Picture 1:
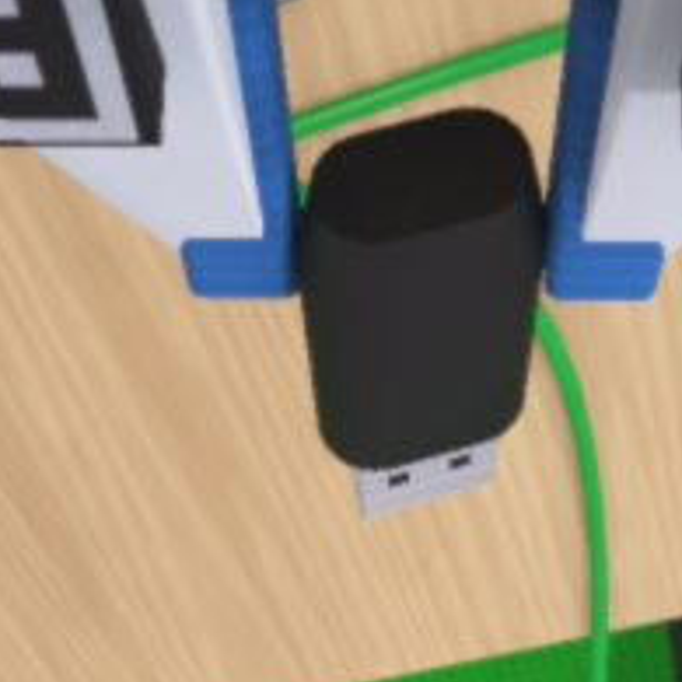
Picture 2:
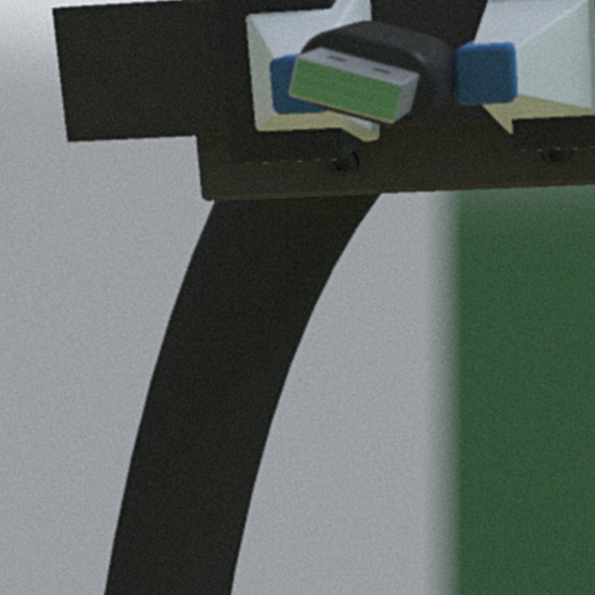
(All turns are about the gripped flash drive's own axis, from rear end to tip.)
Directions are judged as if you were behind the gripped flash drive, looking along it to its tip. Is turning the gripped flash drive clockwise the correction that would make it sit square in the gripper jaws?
yes
